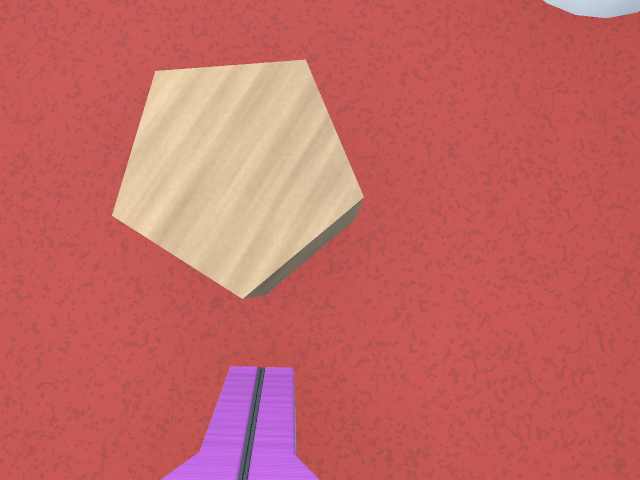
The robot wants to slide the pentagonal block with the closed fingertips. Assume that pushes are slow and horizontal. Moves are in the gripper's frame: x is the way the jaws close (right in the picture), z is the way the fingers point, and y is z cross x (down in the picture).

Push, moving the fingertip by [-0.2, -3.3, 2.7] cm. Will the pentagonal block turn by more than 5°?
No
